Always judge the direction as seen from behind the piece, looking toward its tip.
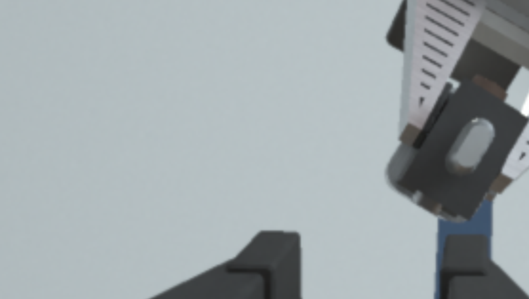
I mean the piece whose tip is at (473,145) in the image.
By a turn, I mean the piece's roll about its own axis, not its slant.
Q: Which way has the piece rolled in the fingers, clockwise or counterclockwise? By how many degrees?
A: counterclockwise, 3 deg
